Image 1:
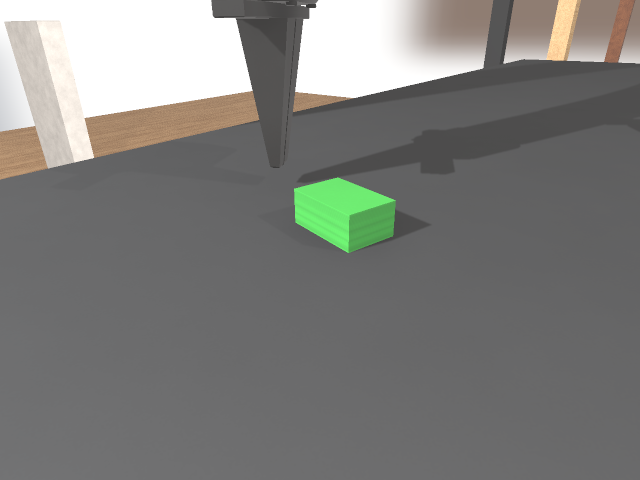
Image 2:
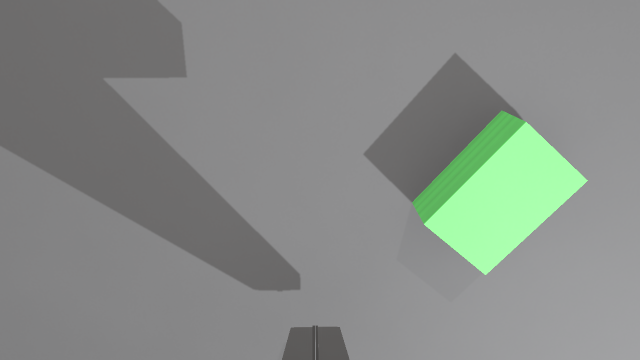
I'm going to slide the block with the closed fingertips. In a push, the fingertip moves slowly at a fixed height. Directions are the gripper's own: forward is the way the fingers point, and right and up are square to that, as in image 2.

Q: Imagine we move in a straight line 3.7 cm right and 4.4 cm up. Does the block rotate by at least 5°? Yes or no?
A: Yes
